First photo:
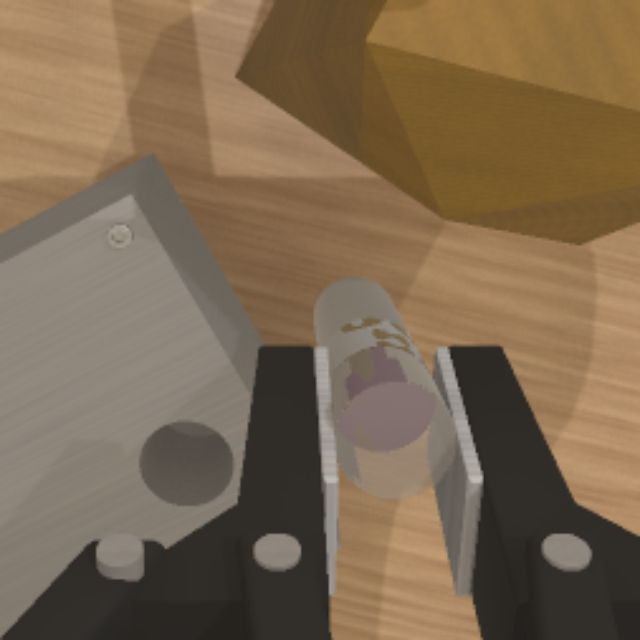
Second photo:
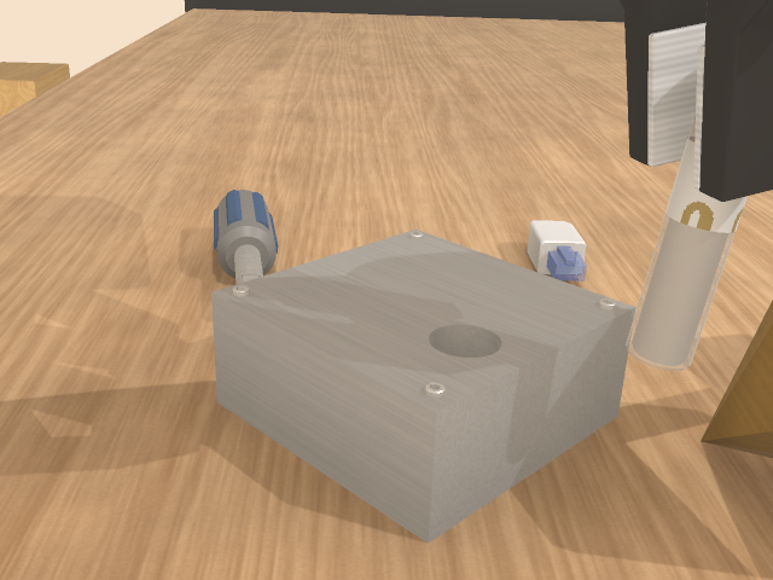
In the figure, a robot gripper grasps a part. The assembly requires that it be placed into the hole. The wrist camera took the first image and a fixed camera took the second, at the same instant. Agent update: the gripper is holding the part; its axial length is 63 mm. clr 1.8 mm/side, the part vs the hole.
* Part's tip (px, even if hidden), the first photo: (353, 316)
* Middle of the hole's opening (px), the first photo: (186, 464)
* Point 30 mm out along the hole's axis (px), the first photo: (171, 556)
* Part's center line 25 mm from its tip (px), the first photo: (366, 354)
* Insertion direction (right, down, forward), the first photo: [0.01, -0.27, 0.96]
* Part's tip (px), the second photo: (656, 357)
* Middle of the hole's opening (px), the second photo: (465, 340)
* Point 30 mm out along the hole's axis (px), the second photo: (474, 222)
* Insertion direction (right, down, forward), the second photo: [-0.03, 0.92, 0.40]
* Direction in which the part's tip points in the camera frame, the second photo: [-0.17, 0.92, 0.36]
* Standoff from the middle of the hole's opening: 7.1 mm
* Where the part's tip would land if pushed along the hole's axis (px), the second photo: (651, 386)
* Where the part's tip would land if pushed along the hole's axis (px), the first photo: (351, 301)
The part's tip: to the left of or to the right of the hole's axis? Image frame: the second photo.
Right
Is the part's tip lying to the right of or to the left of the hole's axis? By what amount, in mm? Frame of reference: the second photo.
Right, 43.3 mm
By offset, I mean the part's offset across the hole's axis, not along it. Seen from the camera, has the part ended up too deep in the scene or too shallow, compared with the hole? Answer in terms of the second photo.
Too shallow
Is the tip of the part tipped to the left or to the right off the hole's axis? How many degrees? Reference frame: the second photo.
Left, 7.1 deg
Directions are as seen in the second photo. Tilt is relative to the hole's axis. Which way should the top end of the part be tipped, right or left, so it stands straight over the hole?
It should be tipped left.
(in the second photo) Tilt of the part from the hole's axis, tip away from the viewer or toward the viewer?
Toward
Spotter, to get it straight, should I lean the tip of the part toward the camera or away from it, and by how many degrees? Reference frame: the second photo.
Away from the camera, 3.5°
